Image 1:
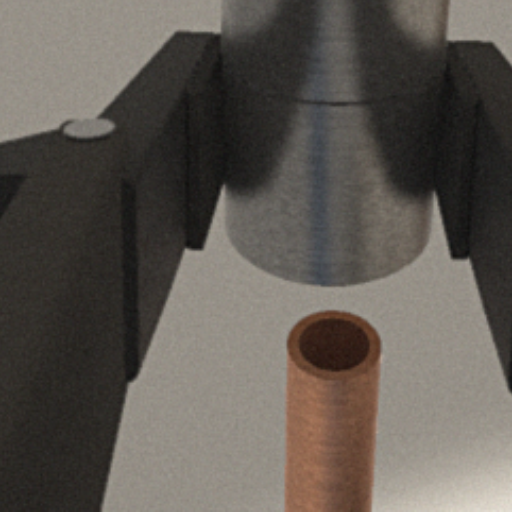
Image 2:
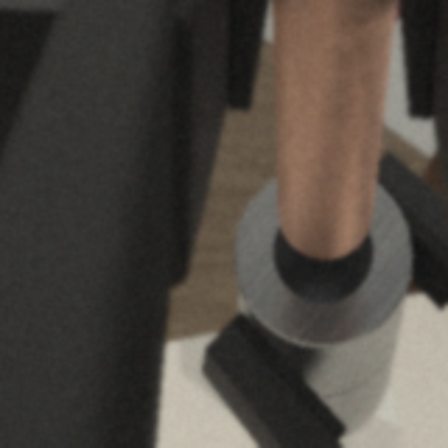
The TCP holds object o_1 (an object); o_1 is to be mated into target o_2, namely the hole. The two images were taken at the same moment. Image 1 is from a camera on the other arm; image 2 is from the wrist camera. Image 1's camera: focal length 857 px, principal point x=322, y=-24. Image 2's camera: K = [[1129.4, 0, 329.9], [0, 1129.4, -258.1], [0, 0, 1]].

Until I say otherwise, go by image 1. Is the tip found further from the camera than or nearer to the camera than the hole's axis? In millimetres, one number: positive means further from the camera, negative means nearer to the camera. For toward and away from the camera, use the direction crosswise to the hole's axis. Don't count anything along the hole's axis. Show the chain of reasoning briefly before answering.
Image 1: tip at x=334, y=343, hole at x=328, y=218
Image 2: tip at x=325, y=210, hole at x=323, y=250
Let g be the gap along the axis, d the offset away from image 1's camera, and s the offset to the right in image 1
s ≈ 1.6 mm
In image 1 it looks 18.6 mm out along the axis: 0.81 g - 0.58 d = 18.6
In image 2 it looks 5.7 mm out along the axis: 0.35 g + 0.6 d - 0.72 s = 5.7
Solving: g = 22.0 mm, d = -1.4 mm
So: -1.4

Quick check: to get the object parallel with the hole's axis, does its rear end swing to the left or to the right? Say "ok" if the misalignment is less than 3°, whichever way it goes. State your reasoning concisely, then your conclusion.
Tip at x=334, y=343
30 mm back along its center line: x=328, y=487
If it were straight, that would be at x=328, y=487
The difference has a component of 0.0 px to the right
At about 6.01 px/mm, that's 0.0 / 6.01 = 0.0 mm
Its rear end leans asin(0.0 / 30) = 0° that way
So: ok

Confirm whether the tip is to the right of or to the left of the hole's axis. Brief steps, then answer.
Tip at x=334, y=343, hole at x=328, y=218
Gap along the axis ≈ 21.8 mm
Pushed straight in, it lands at x=338, y=224
Its miss has a component of 10.7 px to the right
Scale that way ≈ 6.81 px/mm
Offset = 10.7 / 6.81 = 1.6 mm
So: Right
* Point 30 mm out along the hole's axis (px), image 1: x=323, y=377
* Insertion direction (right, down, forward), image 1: [0.02, -0.94, -0.34]
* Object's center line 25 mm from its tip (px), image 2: x=328, y=137
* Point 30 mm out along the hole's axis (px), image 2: x=326, y=174
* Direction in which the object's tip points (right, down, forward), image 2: [-0.02, 0.70, 0.71]
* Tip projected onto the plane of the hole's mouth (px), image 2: x=322, y=262
